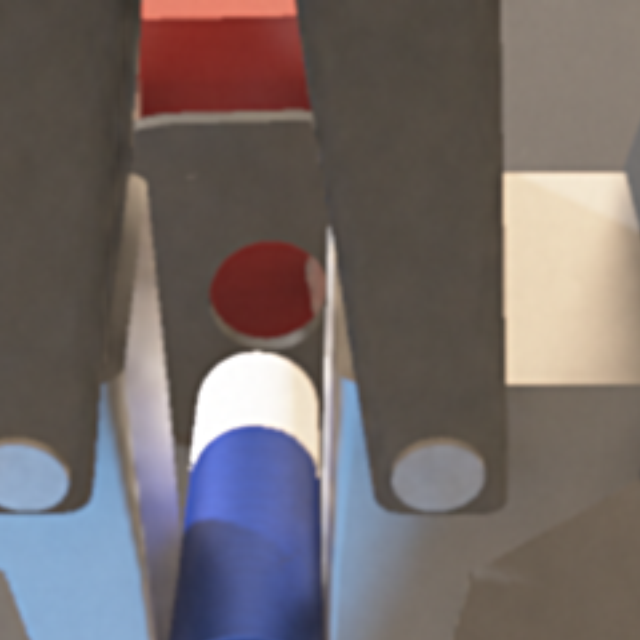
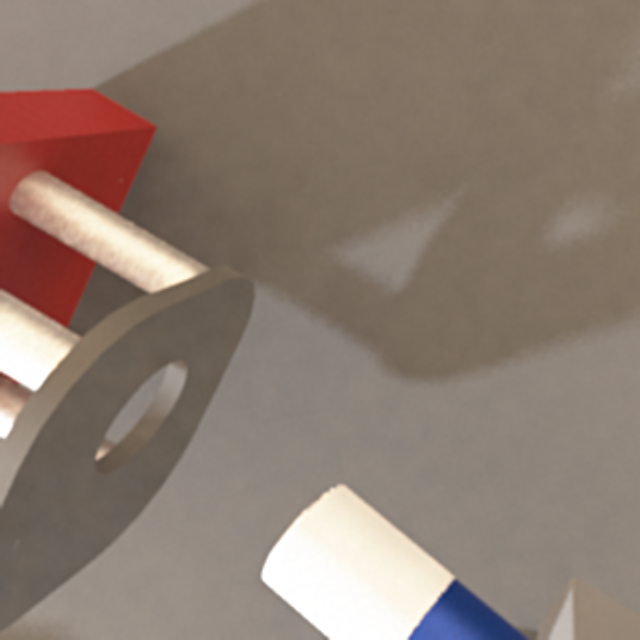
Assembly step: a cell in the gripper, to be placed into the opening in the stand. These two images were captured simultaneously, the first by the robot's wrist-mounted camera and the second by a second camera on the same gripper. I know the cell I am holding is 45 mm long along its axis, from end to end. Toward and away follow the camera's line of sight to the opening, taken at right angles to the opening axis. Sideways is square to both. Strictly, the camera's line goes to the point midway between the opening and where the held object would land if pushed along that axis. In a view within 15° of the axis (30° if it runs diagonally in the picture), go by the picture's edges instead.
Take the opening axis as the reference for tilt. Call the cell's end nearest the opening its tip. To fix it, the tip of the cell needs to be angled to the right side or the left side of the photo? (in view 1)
It needs to be angled to the left side.

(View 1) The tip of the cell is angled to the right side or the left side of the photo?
It is angled to the right side.

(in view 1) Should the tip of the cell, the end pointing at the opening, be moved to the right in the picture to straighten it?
No

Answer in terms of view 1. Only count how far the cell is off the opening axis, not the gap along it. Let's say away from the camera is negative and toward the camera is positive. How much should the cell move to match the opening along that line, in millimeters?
+1 mm

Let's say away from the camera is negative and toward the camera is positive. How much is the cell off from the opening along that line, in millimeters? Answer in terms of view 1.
-1 mm

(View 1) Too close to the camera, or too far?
Too far.

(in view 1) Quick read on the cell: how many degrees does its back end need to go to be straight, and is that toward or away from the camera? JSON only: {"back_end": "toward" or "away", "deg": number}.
{"back_end": "away", "deg": 8}

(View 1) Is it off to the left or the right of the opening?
left
